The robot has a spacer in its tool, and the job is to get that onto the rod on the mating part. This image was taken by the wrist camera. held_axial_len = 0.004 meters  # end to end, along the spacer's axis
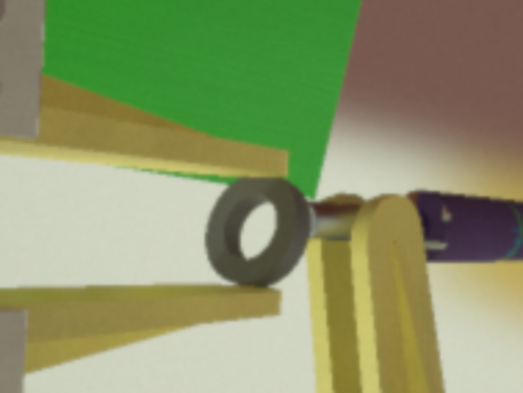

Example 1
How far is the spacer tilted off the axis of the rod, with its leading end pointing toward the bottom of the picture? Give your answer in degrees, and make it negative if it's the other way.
13.9
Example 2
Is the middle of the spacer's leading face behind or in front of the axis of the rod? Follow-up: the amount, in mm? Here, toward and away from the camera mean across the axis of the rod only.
In front, 2.8 mm
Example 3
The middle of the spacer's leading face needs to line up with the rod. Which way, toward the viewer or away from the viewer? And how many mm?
Away, 2.8 mm
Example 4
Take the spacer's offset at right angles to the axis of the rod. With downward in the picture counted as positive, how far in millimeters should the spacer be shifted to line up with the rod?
-2.5 mm
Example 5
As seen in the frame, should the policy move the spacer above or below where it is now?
Above
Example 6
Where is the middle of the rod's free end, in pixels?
(302, 219)
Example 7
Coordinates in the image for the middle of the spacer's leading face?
(266, 233)
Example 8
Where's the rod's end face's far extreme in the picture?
(289, 219)
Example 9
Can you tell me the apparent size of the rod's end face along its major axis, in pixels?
33 px
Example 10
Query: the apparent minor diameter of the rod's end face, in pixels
26 px
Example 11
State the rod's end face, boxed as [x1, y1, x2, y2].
[289, 203, 315, 236]
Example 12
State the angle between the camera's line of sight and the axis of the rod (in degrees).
38.9°
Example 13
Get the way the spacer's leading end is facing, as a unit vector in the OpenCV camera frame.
[0.53, 0.30, 0.79]
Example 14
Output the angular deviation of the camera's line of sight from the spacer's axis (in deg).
41.9°
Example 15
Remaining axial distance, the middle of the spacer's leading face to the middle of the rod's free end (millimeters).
12.3 mm
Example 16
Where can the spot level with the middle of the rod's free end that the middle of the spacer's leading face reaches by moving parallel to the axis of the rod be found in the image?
(314, 235)
